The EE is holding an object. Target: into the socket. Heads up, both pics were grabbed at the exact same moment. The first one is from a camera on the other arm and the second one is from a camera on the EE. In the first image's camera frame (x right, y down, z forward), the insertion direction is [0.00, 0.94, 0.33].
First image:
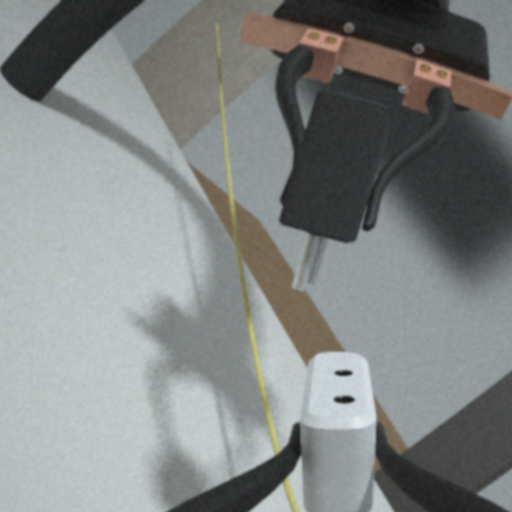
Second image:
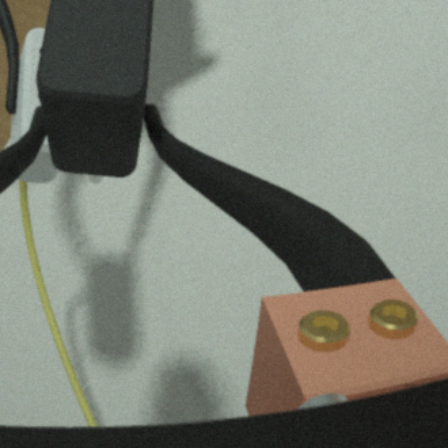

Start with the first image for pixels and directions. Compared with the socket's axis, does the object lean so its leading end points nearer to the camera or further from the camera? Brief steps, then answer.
If it were straight, the object would be seen about 79° from end-on
It's seen about 82° from end-on
Its back end leans 82 - 79 = 3° further from the camera, so its leading end points nearer to the camera
Answer: nearer
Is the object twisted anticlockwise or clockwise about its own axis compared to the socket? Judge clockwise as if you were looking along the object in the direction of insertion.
clockwise
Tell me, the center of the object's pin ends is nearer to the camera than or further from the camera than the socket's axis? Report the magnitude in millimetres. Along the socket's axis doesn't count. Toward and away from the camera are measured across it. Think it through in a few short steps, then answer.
The first image: leading end at (303,286), socket at (343,385)
The second image: leading end at (99,147), socket at (46,73)
Let g be the gap along the axis, d the offset away from the first image's camera, and s the offset to the right in the first image
s ≈ -11.6 mm
In the first image it looks 32.1 mm out along the axis: 0.93 g + 0.37 d + 0.02 s = 32.1
In the second image it looks -15.3 mm out along the axis: 0.59 g - 0.77 d - 0.24 s = -15.3
Solving: g = 19.5 mm, d = 38.4 mm
Answer: 38.4 mm further
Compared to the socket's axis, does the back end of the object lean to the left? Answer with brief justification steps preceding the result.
Leading end at (303,286)
50 mm back along its center line: (347,139)
If it were straight, that would be at (302,132)
The difference has a component of 45.2 px to the right
At about 3.16 px/mm, that's 45.2 / 3.16 = 14.3 mm
Its back end leans asin(14.3 / 50) = 17° that way, so its leading end points to the left
Answer: no
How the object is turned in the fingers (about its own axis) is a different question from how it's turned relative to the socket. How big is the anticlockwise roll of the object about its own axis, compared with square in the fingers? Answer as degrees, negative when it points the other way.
-7
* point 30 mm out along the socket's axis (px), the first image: (344,274)
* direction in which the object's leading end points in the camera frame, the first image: [-0.28, 0.92, 0.26]
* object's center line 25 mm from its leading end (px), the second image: (98,109)
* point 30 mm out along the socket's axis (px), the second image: (66,21)
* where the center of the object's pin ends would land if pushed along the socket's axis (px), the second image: (82,174)
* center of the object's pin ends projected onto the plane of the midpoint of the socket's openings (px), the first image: (304,343)
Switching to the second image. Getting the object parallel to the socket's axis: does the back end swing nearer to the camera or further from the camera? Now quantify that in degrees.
10° further
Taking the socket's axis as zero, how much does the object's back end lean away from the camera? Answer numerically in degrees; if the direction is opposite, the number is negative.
-10
